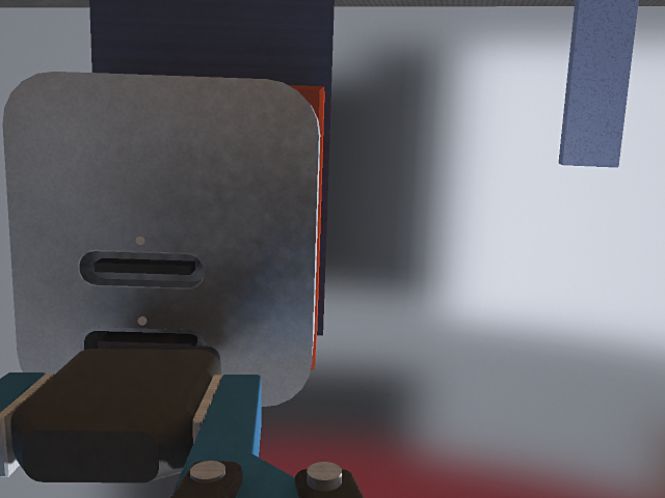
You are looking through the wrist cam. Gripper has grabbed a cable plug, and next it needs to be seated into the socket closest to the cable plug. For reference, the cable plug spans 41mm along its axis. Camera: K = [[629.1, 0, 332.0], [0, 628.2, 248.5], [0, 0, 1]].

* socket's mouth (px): [143, 348]
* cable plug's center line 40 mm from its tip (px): [92, 453]
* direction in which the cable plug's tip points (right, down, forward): [-0.01, -0.19, 0.98]
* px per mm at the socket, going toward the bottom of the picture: 4.1
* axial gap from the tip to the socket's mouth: 8.1 mm
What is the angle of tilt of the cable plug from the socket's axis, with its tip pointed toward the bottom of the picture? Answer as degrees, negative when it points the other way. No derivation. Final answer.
0
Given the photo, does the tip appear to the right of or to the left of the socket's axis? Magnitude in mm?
right, 5.9 mm
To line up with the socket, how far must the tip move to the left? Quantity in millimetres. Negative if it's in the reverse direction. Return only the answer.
+5.9
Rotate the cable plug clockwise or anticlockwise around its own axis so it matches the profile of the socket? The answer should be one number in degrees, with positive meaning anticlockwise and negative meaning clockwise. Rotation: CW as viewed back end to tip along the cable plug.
-1
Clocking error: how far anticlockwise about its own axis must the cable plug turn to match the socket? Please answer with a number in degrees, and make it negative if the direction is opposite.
-1
